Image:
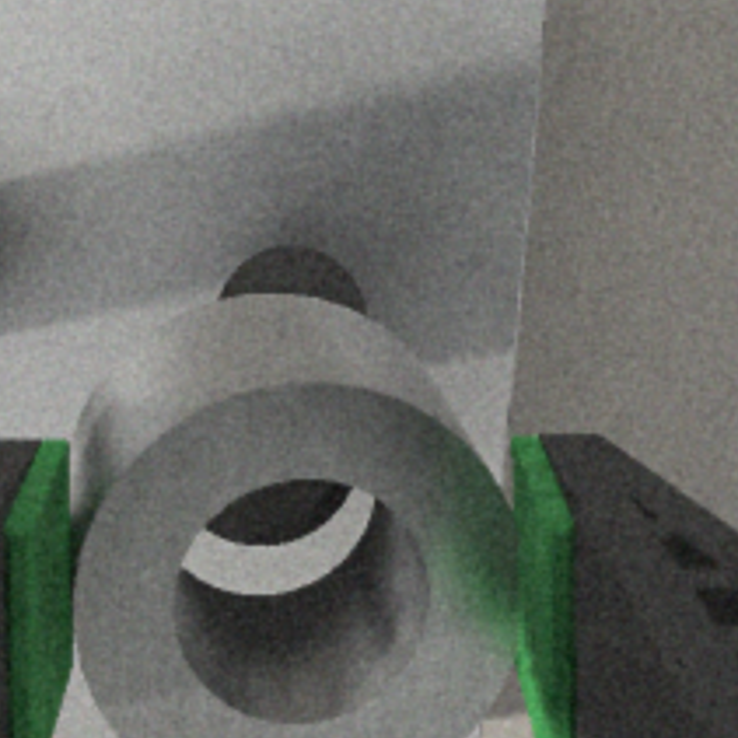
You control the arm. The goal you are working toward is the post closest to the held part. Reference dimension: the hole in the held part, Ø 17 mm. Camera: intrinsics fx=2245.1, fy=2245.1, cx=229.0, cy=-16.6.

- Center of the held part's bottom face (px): (263, 487)
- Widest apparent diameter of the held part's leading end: 403 px
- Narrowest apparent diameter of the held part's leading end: 378 px
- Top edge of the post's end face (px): (258, 371)
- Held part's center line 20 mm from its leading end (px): (301, 598)
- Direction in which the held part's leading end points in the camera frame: [-0.11, -0.15, 0.98]
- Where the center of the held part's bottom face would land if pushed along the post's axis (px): (271, 454)
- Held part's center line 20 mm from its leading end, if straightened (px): (247, 557)
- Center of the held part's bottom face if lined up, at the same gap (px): (249, 482)

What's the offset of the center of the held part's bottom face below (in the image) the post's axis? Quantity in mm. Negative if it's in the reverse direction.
0.3

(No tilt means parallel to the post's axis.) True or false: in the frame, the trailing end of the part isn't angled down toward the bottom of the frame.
False

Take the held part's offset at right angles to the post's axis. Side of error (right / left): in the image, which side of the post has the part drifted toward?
Right

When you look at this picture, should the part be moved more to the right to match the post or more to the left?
left

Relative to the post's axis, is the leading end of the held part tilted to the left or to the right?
Left

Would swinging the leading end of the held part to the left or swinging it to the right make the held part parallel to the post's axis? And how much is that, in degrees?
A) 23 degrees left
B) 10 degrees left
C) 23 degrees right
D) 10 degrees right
D
